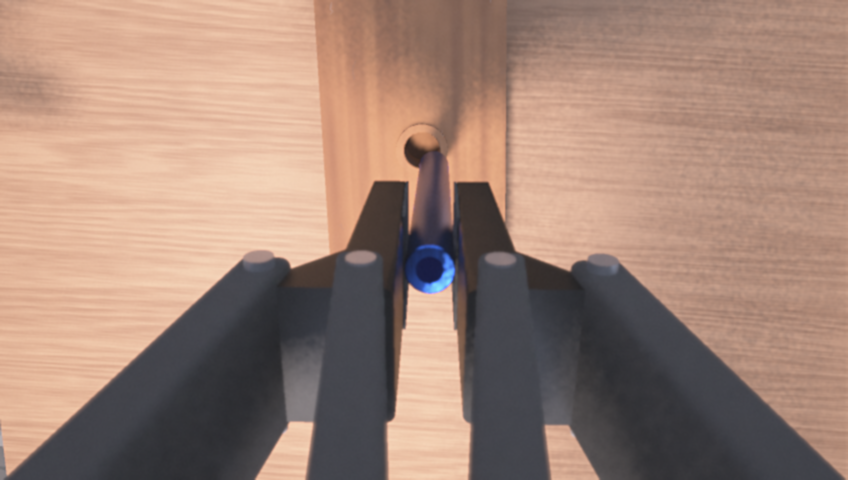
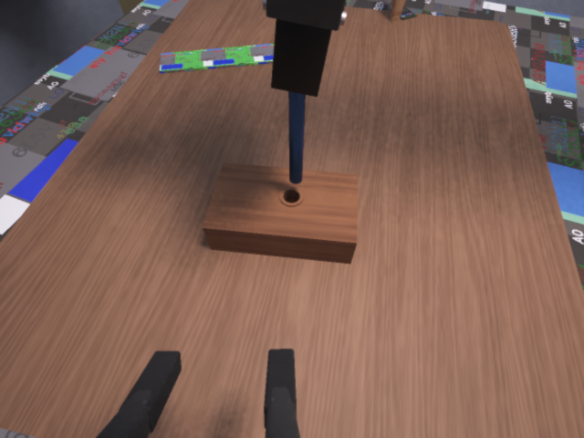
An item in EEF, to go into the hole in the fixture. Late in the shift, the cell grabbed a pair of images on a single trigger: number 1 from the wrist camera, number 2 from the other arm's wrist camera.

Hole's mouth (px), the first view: (421, 150)
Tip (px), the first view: (434, 165)
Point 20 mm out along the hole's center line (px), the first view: (421, 160)
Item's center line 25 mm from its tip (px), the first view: (433, 181)
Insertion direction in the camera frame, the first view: [0.01, -0.28, 0.96]
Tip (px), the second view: (295, 179)
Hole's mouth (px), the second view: (291, 196)
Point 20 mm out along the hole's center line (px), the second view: (291, 178)
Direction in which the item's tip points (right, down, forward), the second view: [0.00, 0.56, 0.83]
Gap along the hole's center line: 14.6 mm
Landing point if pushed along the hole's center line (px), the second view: (295, 192)
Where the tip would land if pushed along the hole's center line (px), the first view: (434, 157)
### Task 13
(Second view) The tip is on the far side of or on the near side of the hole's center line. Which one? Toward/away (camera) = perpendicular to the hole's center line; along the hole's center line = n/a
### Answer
Far side
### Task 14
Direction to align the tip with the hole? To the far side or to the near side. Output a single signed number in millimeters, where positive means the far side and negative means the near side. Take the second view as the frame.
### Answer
-3.8
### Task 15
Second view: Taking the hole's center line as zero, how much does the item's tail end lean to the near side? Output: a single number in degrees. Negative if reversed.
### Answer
+1
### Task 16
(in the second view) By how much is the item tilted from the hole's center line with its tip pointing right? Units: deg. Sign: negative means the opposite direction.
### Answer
0
